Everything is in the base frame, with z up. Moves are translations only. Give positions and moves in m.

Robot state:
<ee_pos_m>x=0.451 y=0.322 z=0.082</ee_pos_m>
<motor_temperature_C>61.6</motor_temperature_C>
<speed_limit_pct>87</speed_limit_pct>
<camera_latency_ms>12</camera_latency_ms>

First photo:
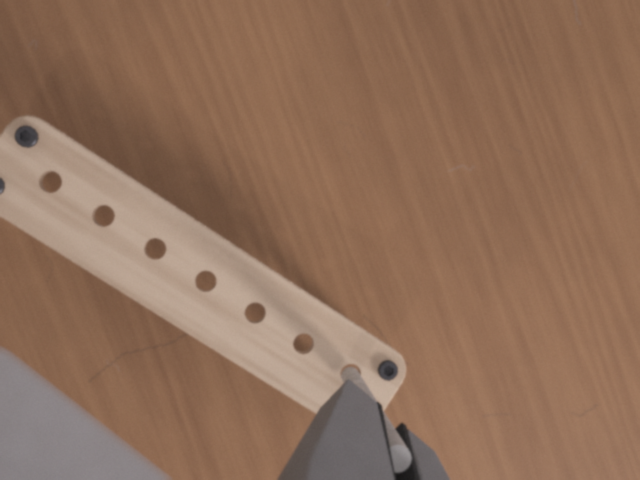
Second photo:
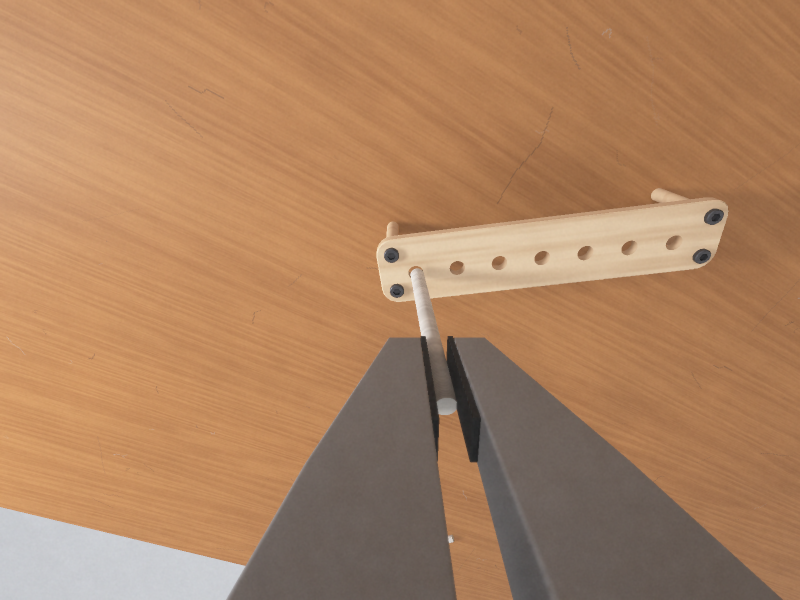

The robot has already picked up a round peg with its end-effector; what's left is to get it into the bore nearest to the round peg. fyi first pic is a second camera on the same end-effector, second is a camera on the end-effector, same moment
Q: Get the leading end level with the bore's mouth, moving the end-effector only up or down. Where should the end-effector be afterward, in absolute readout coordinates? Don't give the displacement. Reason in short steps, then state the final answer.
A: Now at x=0.451 y=0.322 z=0.082
Move by x=0.000 y=0.000 z=-0.002
x: 0.451 + 0.000 = 0.451
y: 0.322 + 0.000 = 0.322
z: 0.082 - 0.002 = 0.080
=> x=0.451 y=0.322 z=0.080

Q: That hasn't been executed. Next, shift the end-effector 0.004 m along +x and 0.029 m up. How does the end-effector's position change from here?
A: x=0.004 y=0.000 z=0.029
